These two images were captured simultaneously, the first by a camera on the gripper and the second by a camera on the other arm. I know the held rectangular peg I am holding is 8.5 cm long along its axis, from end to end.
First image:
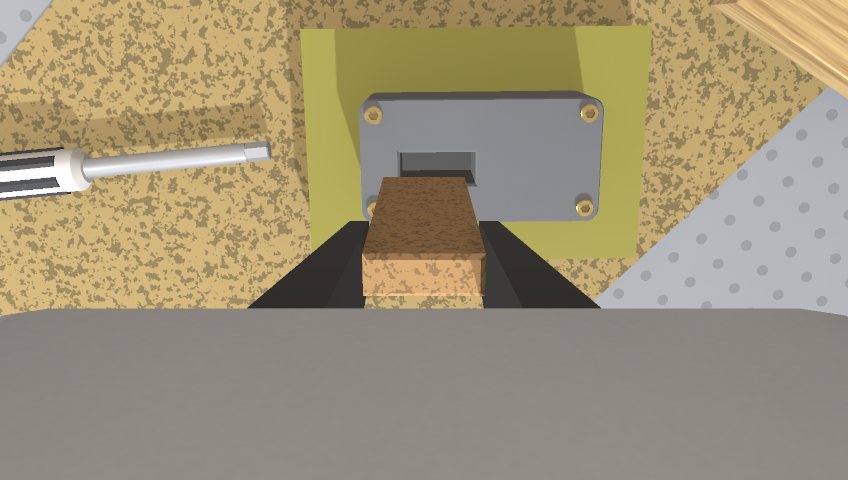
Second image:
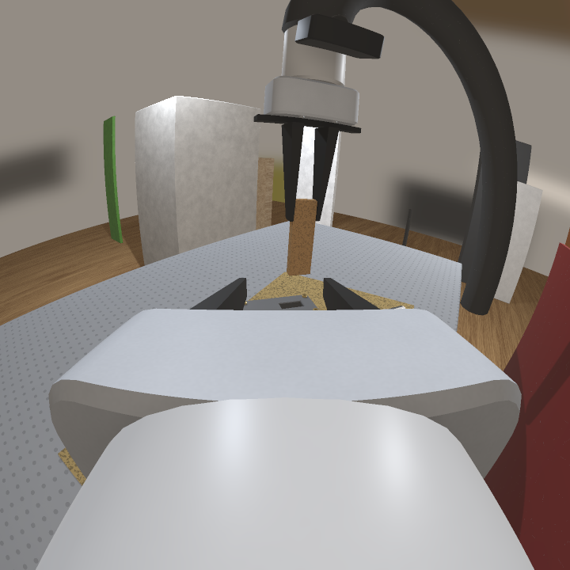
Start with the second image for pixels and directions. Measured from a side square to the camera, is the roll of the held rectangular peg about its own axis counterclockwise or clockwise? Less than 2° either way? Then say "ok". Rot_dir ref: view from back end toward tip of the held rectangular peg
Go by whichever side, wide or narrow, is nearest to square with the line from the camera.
counterclockwise
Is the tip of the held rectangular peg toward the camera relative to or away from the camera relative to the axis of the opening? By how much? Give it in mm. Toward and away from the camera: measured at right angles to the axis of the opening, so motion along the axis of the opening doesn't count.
away, 1.7 mm
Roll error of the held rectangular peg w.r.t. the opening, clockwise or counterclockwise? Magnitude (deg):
clockwise, 1°
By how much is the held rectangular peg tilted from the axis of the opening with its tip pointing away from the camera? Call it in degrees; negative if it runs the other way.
0
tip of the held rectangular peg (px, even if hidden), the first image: [424, 190]
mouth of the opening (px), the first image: [437, 168]
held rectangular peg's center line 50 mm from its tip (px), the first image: [424, 231]
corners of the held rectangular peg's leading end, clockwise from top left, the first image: [387, 179], [460, 179], [460, 201], [387, 201]
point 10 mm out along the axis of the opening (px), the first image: [438, 173]
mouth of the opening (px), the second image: [291, 304]
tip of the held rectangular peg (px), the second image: [298, 273]
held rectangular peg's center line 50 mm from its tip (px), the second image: [301, 231]
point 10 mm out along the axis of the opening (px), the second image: [292, 297]
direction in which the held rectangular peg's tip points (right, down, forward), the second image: [-0.06, 0.89, 0.45]
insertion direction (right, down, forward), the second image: [-0.06, 0.89, 0.45]
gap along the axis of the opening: 40.6 mm
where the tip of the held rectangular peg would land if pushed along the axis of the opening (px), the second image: [295, 304]
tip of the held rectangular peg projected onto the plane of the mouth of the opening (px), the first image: [424, 167]
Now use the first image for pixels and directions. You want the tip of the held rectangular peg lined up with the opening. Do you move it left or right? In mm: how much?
right, 5.1 mm
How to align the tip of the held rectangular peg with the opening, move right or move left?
right
